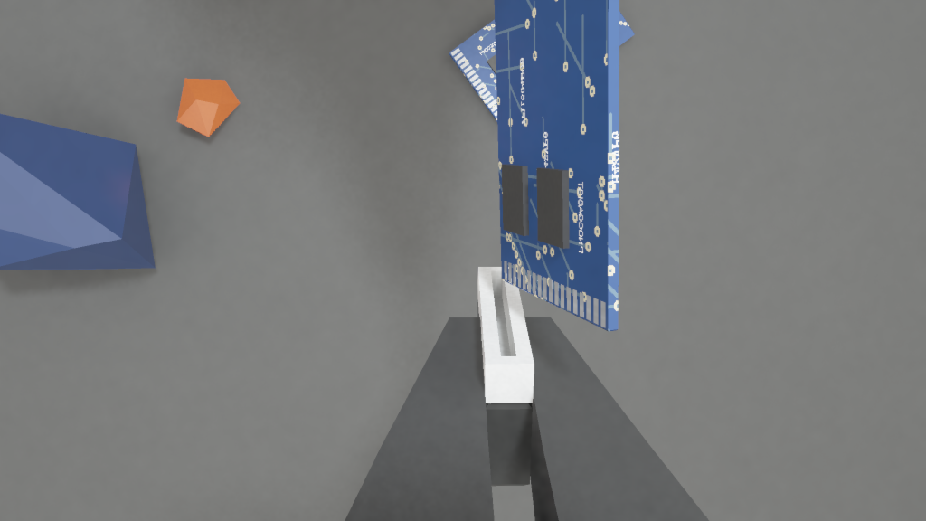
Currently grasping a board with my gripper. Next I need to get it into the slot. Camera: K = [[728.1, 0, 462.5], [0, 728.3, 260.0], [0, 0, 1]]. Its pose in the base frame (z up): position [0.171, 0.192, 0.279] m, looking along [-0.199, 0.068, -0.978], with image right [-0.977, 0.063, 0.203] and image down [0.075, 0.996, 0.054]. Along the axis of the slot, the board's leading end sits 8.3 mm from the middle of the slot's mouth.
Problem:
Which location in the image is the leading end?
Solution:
(551, 301)
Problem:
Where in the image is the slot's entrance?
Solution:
(501, 308)
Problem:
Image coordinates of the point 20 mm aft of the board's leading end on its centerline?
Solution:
(549, 176)
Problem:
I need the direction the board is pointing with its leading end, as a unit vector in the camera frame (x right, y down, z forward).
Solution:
[0.04, 0.98, 0.19]
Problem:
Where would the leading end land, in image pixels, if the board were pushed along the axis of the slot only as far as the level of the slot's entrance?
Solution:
(549, 348)
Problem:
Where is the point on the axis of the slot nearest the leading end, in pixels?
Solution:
(502, 266)
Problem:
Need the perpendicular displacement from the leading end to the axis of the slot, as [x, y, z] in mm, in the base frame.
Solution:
[3.4, -5.0, -16.7]
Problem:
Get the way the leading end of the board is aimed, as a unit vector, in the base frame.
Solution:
[0.00, 0.99, -0.12]
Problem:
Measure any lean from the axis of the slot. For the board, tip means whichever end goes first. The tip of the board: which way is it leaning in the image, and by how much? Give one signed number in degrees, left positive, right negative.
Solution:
-3°
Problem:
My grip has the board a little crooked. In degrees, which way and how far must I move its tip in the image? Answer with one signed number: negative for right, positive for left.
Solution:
3°
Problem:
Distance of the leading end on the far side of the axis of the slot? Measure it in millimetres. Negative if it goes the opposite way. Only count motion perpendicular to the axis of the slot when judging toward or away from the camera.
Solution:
-15.6
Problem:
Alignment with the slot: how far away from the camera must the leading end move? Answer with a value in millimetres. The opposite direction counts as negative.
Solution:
15.6
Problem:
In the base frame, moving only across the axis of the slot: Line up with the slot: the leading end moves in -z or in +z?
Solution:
-z
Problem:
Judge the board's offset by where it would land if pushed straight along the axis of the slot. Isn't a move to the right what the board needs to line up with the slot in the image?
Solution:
No
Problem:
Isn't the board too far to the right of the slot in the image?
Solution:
Yes
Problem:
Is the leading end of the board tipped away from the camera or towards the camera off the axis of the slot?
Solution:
Towards
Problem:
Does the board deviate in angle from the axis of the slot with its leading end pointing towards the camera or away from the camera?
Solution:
Towards
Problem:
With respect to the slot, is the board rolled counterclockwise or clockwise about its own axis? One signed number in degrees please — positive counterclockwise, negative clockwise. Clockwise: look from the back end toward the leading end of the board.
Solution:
20
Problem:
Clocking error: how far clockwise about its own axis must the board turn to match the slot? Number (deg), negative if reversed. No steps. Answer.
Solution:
20
